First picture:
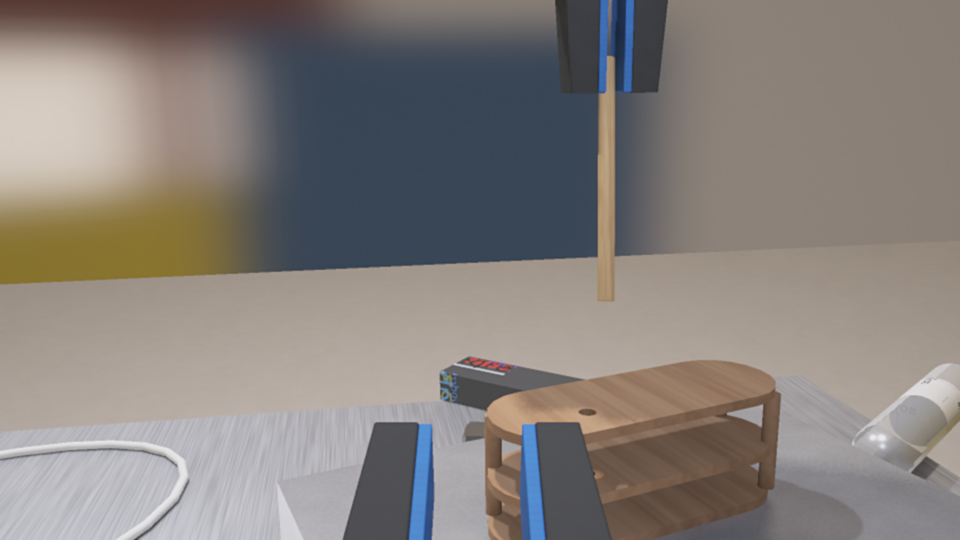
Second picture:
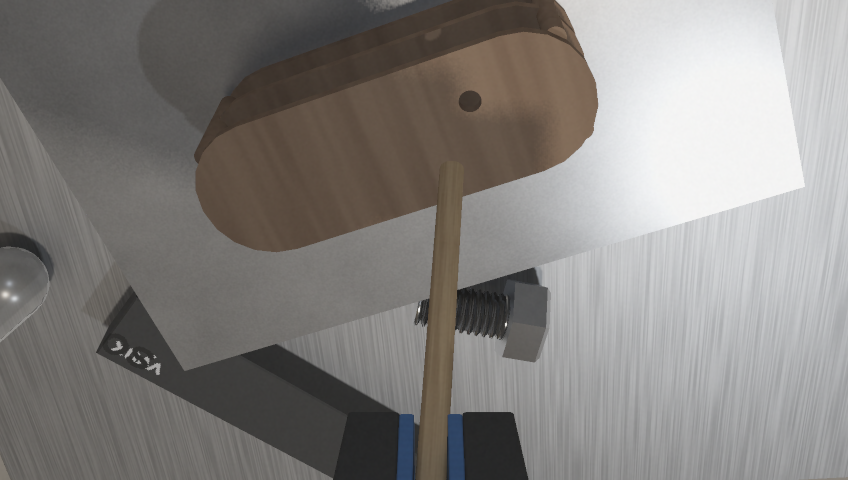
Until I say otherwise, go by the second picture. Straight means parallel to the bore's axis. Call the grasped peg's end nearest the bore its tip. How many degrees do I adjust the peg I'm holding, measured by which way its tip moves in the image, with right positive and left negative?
-5°
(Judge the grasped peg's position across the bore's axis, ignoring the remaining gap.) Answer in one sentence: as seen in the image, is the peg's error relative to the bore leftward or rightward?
Its error is leftward.
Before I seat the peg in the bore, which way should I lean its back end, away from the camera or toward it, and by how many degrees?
Toward the camera, by 20 degrees.
